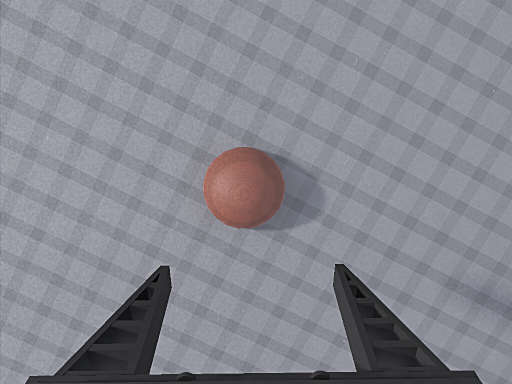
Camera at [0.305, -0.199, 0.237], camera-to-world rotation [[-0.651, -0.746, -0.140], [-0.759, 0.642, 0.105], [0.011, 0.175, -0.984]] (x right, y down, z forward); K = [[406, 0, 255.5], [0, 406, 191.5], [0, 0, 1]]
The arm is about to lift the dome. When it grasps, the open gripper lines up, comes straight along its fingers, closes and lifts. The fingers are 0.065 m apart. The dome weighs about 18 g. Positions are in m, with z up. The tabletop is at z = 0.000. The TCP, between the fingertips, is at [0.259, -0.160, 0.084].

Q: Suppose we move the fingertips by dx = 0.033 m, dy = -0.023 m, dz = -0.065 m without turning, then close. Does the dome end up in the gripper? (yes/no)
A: no
